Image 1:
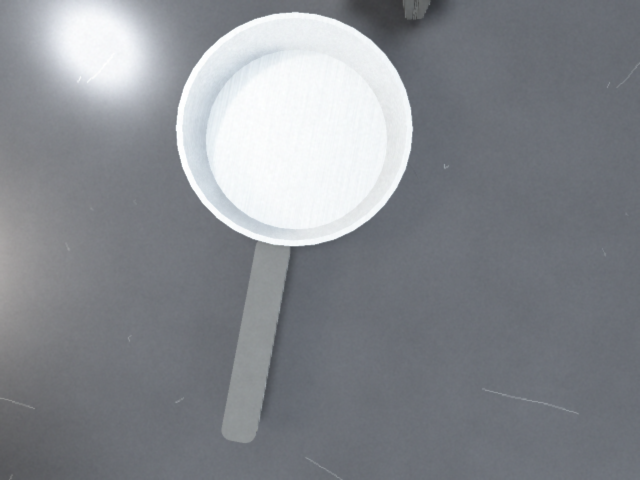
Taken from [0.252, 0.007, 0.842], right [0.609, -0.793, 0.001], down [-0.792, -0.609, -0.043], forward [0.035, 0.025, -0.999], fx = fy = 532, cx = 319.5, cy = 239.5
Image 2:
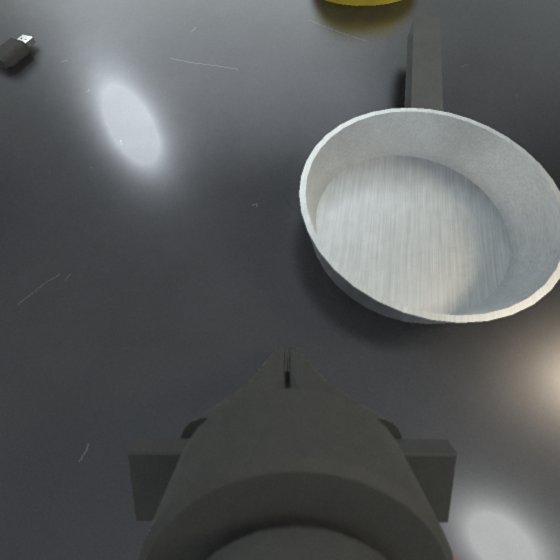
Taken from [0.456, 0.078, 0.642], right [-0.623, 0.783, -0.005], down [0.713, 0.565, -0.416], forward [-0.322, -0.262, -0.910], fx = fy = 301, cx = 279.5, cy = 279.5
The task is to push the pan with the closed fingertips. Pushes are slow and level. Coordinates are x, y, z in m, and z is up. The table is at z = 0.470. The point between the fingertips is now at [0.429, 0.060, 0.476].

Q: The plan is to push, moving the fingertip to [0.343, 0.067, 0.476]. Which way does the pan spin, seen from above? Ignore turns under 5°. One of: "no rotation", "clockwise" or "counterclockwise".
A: no rotation
